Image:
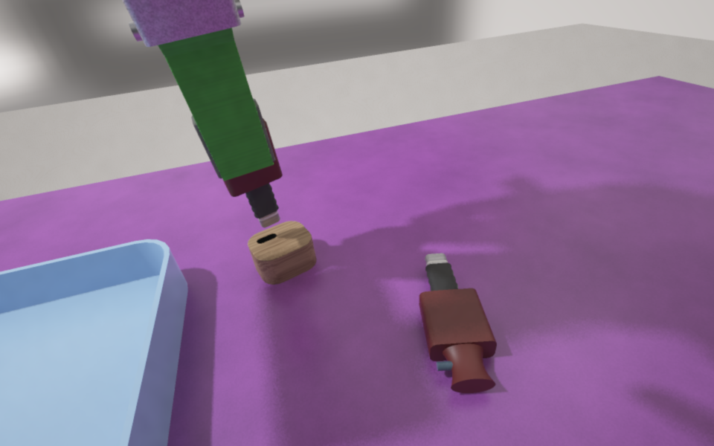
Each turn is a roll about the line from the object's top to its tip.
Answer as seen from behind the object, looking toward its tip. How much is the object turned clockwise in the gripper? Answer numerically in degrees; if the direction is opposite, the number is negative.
-7
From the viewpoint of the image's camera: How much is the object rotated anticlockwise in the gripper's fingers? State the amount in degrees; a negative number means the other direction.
7
